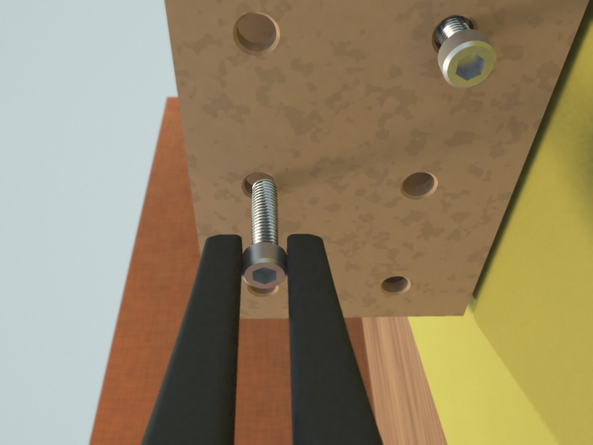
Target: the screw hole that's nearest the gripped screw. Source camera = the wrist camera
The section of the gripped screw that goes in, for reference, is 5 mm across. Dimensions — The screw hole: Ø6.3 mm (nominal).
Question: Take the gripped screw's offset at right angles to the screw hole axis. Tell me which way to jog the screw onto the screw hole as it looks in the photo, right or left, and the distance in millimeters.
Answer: Left, 1 millimeter
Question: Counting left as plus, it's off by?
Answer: -1 mm
